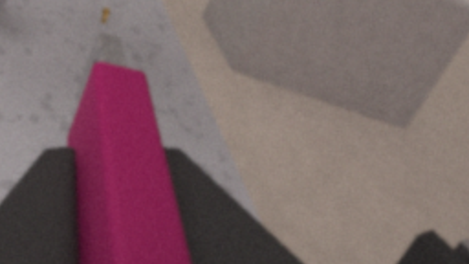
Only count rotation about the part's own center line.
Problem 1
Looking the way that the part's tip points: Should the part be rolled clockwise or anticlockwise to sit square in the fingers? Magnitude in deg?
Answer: anticlockwise, 16.1°
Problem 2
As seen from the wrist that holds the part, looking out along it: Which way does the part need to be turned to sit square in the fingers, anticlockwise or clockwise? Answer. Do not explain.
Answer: anticlockwise
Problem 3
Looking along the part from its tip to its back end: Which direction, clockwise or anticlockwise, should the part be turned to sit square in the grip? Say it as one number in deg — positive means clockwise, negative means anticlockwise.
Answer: +16.1
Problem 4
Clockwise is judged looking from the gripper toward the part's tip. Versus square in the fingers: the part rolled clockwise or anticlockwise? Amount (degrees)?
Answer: clockwise, 16.1°
